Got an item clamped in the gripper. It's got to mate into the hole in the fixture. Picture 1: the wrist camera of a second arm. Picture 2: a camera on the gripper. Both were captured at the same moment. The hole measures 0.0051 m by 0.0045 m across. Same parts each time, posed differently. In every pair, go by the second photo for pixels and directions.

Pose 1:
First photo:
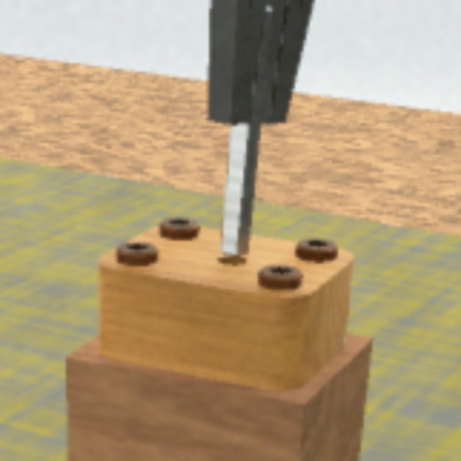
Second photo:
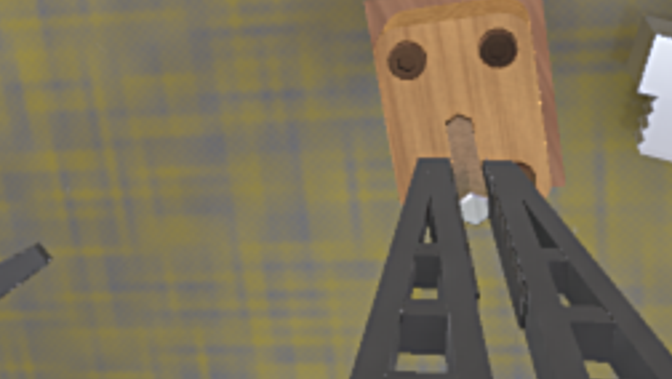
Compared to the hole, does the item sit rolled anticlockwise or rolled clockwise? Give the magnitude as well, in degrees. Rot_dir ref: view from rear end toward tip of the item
1° clockwise
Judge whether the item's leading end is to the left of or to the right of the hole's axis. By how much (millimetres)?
0.0 mm
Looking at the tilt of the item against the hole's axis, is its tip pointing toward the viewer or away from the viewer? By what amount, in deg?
1° away

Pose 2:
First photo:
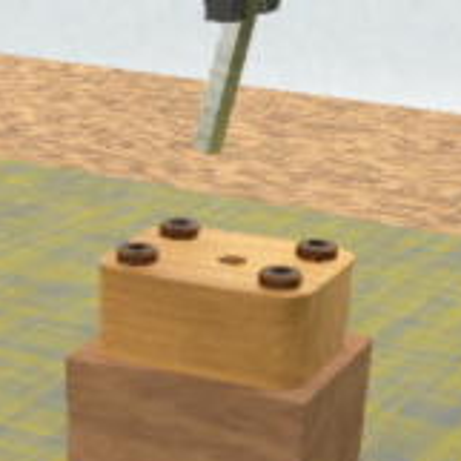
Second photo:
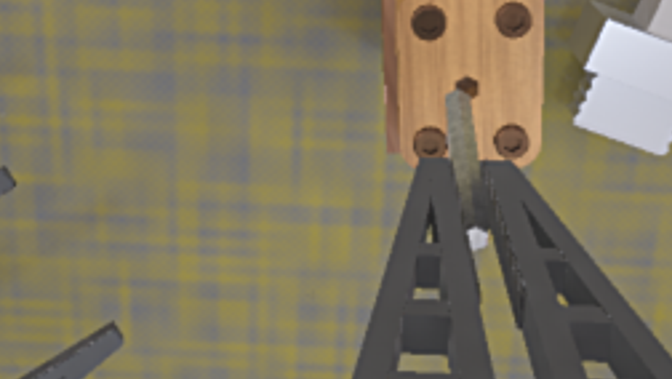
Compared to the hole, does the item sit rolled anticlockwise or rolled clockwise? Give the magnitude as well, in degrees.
4° clockwise
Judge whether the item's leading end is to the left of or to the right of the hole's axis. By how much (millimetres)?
2.2 mm left
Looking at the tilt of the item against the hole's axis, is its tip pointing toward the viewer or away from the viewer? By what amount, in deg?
13° toward

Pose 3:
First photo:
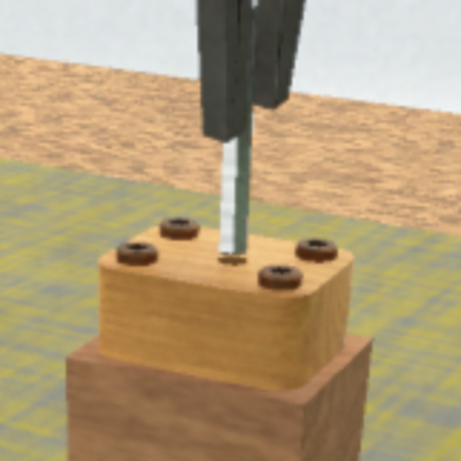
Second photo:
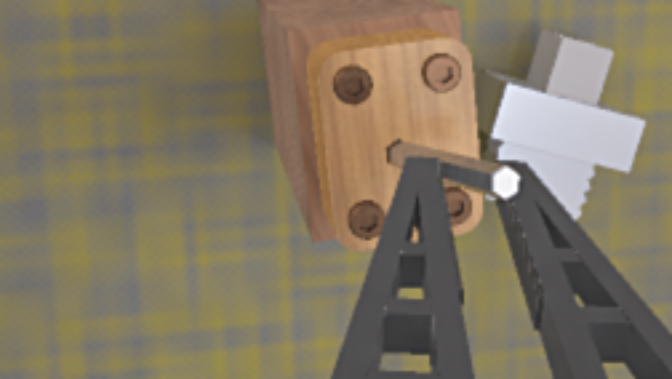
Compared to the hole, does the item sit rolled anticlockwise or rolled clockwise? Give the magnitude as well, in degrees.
11° clockwise
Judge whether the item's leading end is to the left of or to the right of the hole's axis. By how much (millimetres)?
0.0 mm
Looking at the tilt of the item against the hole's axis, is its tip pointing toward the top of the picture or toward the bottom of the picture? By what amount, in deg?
7° down

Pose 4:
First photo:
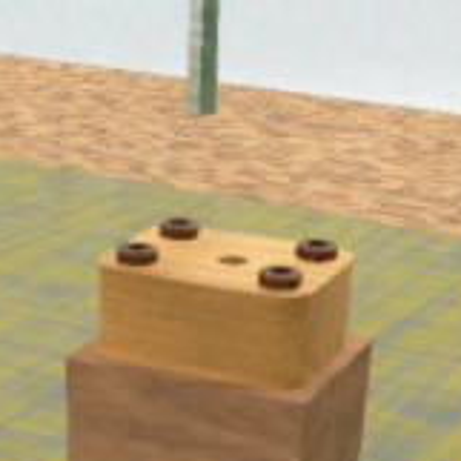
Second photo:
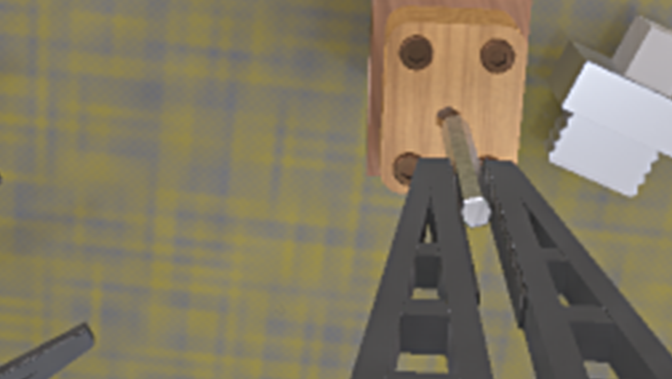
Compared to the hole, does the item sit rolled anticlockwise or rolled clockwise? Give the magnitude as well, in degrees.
15° clockwise
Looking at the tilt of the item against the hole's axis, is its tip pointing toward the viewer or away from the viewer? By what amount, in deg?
0°
